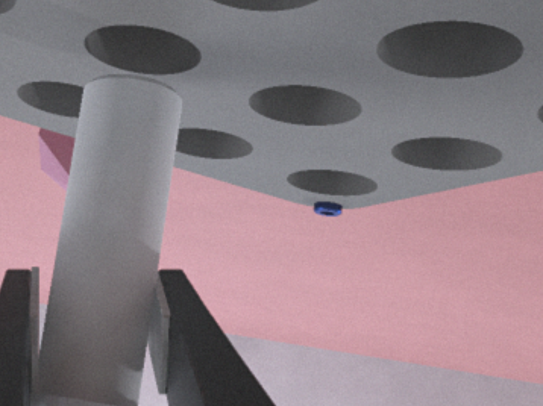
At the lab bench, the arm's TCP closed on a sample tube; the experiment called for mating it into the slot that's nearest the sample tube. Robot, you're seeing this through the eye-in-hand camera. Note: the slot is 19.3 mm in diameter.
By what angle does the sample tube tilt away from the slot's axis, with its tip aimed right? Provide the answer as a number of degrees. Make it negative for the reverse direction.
0
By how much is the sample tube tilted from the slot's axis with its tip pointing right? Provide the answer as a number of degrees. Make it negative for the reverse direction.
0
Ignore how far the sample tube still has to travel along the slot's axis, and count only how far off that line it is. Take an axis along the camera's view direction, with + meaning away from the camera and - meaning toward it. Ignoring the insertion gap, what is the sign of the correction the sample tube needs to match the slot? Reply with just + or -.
-
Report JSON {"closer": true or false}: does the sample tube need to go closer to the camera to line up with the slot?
{"closer": true}
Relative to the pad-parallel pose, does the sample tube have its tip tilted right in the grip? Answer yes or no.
yes
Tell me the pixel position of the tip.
[133, 91]
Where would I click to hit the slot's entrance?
[142, 51]
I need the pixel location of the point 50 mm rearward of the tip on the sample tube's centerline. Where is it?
[86, 393]
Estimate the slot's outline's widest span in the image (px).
118 px
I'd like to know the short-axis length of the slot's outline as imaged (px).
47 px
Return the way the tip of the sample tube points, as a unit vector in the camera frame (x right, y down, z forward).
[0.17, -0.97, 0.20]
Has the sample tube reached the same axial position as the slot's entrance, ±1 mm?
no
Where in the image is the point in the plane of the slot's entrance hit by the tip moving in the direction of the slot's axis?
[139, 59]
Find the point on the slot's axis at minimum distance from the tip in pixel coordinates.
[136, 83]
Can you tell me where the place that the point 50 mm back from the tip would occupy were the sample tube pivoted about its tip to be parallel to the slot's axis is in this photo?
[83, 393]
